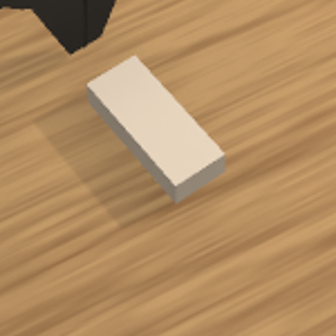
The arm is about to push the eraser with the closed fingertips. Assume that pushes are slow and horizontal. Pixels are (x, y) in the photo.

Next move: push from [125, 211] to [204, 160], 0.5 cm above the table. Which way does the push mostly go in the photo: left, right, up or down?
right

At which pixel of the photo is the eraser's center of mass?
[154, 127]

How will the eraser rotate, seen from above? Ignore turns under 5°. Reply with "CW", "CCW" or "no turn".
CCW
